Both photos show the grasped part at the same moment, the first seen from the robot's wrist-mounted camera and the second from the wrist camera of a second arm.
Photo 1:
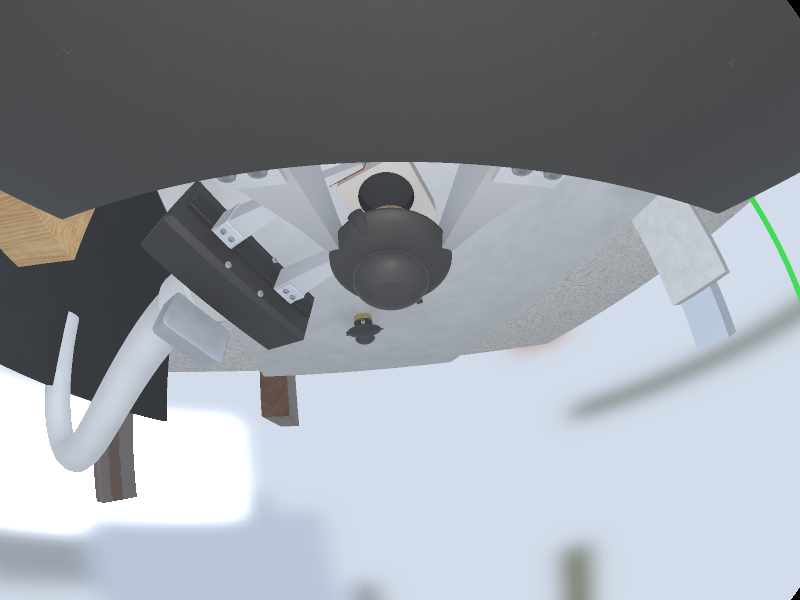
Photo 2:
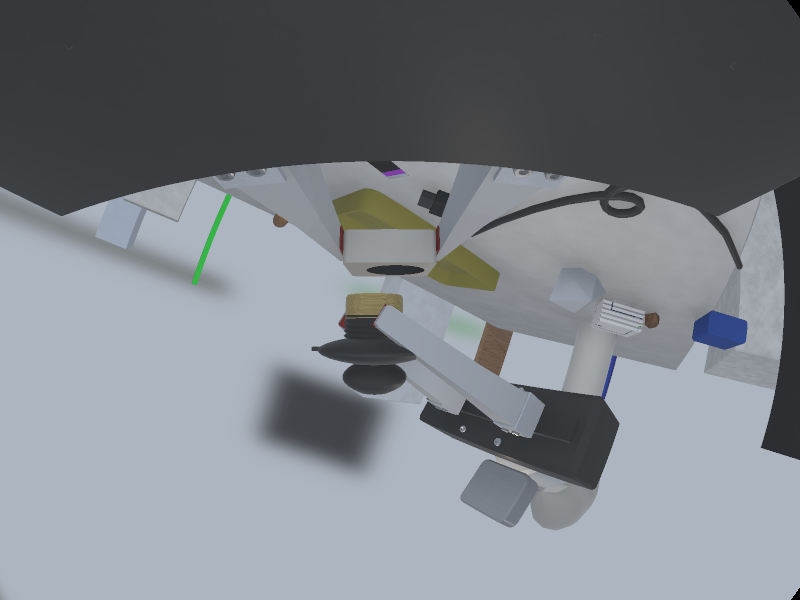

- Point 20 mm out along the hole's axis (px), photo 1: x=386, y=216
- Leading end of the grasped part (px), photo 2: x=374, y=295
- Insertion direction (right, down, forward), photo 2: [0.00, -1.00, 0.07]
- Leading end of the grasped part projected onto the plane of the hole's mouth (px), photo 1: x=390, y=214
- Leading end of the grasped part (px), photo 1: x=390, y=227

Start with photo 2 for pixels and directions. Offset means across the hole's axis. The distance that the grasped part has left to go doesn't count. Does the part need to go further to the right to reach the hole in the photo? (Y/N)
Y

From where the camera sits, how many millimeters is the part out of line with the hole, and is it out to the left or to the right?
11 mm, to the left
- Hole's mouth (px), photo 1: x=386, y=197
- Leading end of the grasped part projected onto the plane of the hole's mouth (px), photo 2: x=374, y=269
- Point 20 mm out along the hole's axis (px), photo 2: x=395, y=308
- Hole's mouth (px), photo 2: x=395, y=270
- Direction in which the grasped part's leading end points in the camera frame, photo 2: [0.00, -1.00, 0.07]

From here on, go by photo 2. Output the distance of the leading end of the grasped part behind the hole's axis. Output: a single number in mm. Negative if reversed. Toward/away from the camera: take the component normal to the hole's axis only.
-3

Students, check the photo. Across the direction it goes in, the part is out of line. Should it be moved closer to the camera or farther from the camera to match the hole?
Farther
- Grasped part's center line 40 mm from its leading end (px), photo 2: x=374, y=373
